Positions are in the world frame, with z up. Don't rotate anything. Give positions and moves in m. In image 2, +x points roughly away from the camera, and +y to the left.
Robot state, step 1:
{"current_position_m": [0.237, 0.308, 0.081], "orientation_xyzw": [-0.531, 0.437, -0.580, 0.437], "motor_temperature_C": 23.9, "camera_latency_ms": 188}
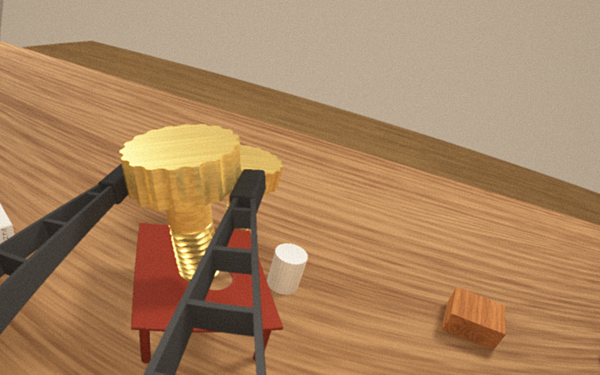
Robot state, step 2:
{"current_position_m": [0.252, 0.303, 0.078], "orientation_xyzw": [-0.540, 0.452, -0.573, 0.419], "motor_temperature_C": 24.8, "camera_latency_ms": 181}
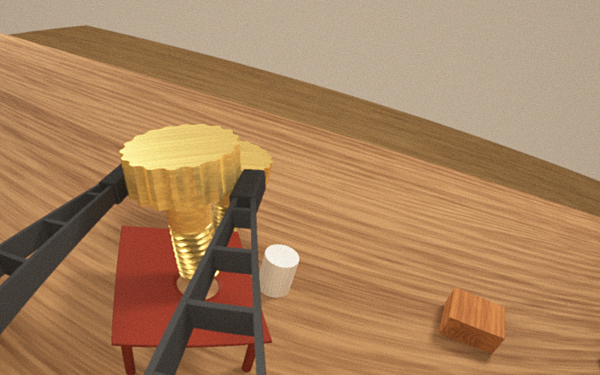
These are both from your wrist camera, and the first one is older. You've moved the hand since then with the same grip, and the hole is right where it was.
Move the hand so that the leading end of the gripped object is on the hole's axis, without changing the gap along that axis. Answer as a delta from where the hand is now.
[0.000, 0.000, 0.000]
